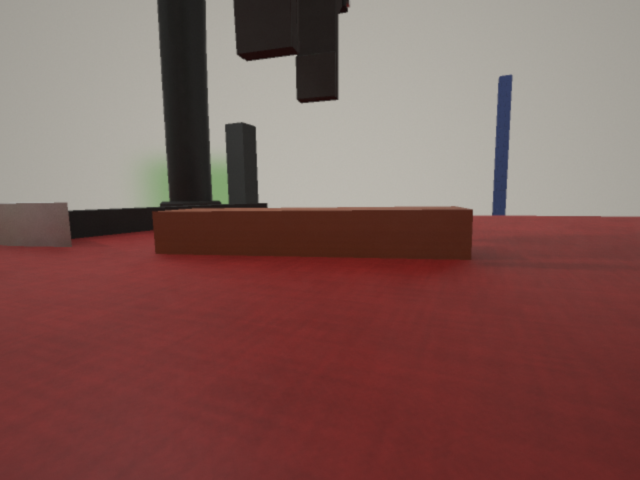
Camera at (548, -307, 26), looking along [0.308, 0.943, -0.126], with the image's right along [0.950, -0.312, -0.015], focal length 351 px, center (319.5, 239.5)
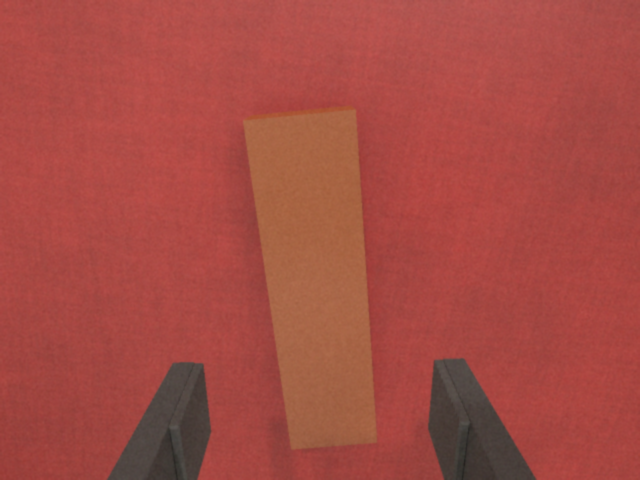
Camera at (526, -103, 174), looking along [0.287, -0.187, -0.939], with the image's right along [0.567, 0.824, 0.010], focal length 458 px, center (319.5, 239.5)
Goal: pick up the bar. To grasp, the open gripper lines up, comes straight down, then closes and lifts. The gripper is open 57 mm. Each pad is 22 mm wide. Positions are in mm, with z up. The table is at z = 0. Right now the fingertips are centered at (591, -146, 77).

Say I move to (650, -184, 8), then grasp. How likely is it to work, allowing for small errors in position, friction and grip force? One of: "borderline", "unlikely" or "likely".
likely
